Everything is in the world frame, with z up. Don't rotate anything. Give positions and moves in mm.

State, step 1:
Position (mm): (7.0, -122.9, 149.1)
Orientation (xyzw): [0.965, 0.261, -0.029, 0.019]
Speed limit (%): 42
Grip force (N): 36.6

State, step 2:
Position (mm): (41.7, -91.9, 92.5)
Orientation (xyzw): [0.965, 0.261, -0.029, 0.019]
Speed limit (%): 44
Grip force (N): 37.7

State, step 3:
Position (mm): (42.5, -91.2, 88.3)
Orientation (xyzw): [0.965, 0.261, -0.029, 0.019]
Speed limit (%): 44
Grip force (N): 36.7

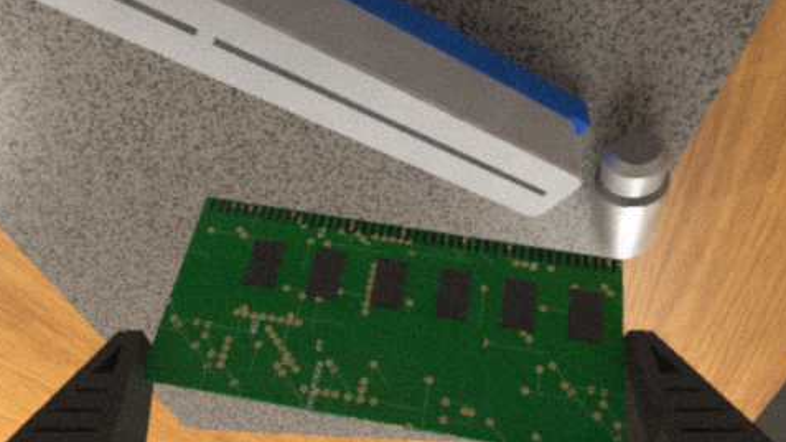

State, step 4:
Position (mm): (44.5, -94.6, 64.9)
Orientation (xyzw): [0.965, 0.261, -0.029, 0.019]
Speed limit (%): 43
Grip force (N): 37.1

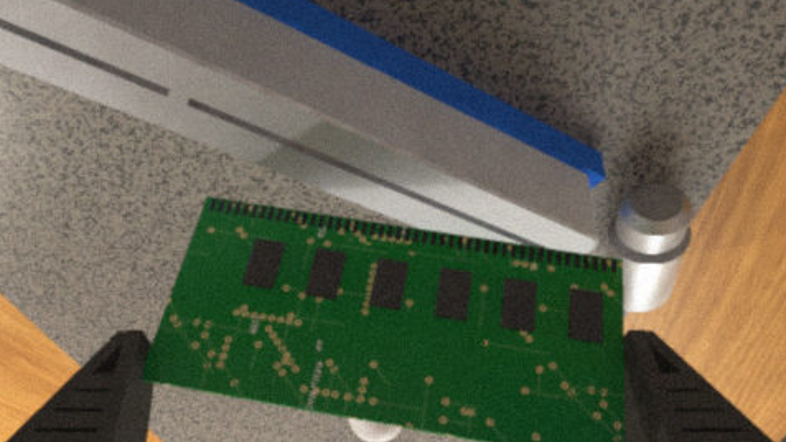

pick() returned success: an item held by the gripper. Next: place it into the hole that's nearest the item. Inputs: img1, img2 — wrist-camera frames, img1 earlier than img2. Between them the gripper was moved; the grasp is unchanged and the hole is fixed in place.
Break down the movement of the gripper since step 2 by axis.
(2.8, -2.7, -27.6)
